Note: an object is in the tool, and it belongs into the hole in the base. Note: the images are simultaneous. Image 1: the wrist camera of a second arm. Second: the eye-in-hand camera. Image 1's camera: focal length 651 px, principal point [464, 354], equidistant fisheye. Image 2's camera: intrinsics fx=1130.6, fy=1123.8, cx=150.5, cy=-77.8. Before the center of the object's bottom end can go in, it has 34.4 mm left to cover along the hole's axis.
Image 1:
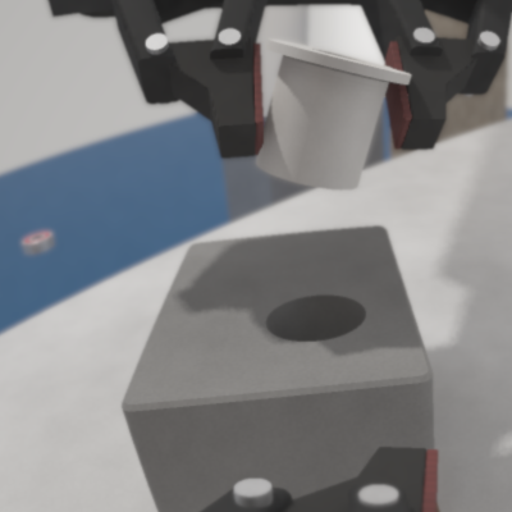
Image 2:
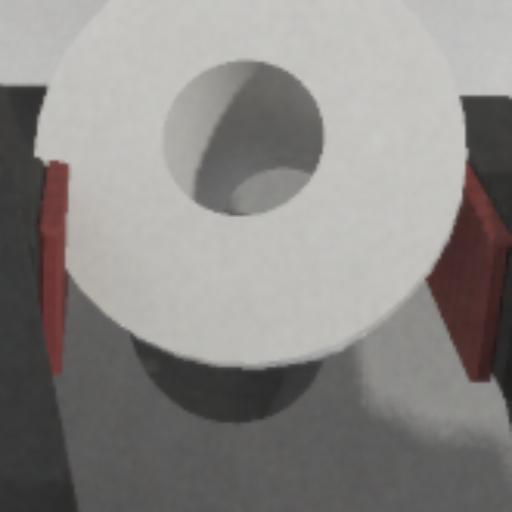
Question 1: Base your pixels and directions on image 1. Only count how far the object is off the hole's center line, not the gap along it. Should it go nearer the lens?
No
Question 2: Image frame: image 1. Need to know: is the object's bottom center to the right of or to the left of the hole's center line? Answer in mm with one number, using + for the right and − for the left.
+1.0
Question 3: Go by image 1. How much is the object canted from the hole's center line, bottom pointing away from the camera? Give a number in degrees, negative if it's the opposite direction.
-1
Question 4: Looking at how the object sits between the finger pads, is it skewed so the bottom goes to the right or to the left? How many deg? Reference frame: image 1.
14° left
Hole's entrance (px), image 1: [315, 316]
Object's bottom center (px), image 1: [307, 173]
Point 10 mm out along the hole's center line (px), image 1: [311, 277]
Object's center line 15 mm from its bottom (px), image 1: [325, 104]
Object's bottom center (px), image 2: [282, 230]
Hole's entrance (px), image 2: [230, 312]
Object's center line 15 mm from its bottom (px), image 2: [261, 180]
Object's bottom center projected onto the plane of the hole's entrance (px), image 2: [222, 305]
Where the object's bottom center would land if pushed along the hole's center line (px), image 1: [320, 317]
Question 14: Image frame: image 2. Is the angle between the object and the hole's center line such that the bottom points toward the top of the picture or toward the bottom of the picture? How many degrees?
1° down
